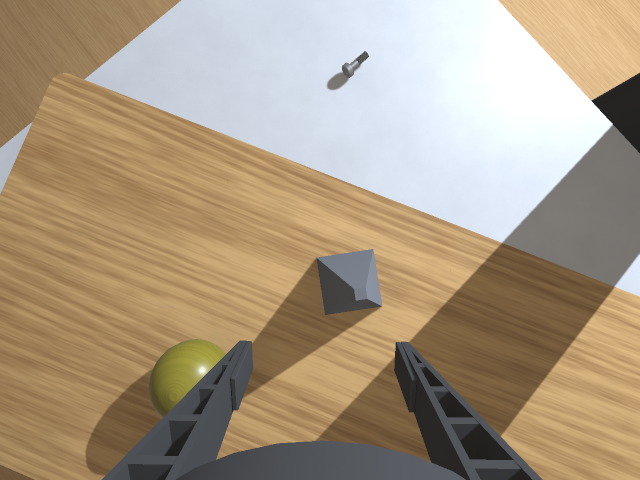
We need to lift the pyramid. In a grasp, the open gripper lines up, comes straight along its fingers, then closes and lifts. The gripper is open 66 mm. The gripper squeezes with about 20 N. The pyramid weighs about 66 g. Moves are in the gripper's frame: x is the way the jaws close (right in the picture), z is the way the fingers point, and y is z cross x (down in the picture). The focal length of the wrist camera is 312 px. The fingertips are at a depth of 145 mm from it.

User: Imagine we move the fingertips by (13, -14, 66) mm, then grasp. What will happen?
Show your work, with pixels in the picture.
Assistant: Open fingertips: (293, 279) and (393, 279)
Their height above the table: 55 mm
Way in: clear.
The fingers overlap it by 28 mm from their tips.
Width at the pads: 21 mm
Once gripped, the pads press on it about 15° from head-on.
Weight: about 66 g
Center of mass: (351, 284)
The pads can hold that.
Answer: It's held firmly, and lifts cleanly.
